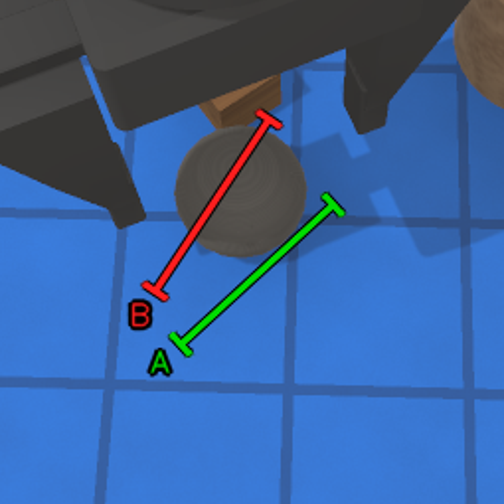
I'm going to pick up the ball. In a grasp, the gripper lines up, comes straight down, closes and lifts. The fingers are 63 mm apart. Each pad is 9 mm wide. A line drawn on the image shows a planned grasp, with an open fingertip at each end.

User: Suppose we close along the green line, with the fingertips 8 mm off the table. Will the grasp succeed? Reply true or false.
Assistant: false
